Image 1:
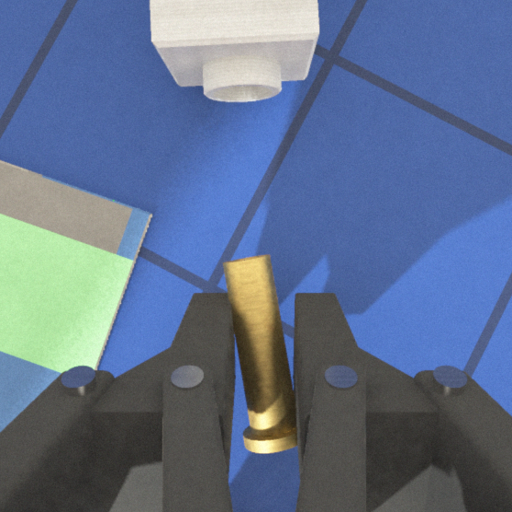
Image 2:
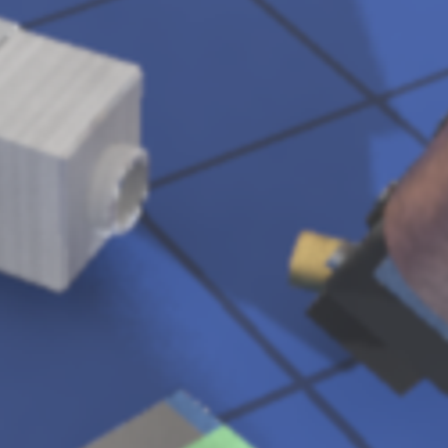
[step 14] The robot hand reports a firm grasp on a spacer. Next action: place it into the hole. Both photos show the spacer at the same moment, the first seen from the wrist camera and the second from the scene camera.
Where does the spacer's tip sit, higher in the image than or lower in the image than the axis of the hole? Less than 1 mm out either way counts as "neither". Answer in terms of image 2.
lower
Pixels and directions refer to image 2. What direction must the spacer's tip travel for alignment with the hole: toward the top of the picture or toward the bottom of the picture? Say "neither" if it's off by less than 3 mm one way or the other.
neither
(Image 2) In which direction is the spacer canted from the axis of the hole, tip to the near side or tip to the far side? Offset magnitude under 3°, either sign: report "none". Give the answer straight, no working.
near side
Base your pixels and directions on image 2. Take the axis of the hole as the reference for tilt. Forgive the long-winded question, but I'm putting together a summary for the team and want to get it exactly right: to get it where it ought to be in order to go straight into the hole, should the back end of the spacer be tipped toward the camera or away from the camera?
Toward
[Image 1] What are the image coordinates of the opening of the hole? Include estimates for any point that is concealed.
x=242, y=93
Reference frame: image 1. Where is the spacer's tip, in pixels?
x=246, y=258
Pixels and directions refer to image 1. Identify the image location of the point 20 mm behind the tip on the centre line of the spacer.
x=265, y=370
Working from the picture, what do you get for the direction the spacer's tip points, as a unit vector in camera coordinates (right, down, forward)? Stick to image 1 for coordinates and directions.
[-0.17, -0.98, 0.06]
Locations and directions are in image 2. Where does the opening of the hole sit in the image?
x=131, y=193
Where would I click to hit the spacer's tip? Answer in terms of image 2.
x=297, y=258
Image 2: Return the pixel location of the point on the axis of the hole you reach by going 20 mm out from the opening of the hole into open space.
x=243, y=231
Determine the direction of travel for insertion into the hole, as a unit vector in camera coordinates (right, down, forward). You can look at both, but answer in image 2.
[-0.87, -0.37, 0.34]
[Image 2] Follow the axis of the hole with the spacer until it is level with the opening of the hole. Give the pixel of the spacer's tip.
x=128, y=201
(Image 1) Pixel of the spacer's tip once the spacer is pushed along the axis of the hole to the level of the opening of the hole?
x=237, y=95
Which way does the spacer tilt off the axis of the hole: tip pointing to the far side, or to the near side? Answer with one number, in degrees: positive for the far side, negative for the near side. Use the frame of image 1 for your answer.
0
